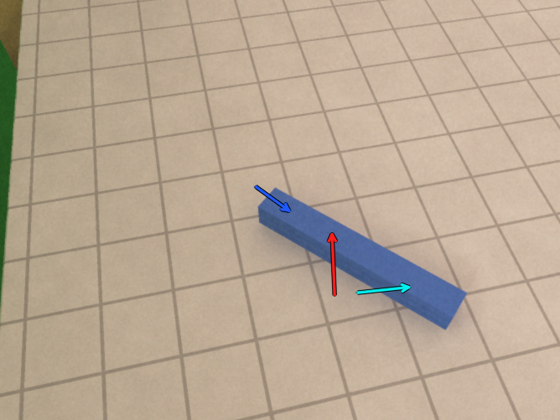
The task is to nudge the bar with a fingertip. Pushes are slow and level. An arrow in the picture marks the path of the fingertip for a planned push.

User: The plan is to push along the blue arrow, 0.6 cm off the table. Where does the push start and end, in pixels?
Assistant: From [256, 186] to [288, 210]

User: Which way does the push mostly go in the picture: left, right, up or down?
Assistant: right

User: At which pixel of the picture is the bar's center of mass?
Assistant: [356, 255]

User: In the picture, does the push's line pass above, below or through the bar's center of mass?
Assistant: Through it

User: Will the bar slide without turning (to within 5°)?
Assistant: Yes.
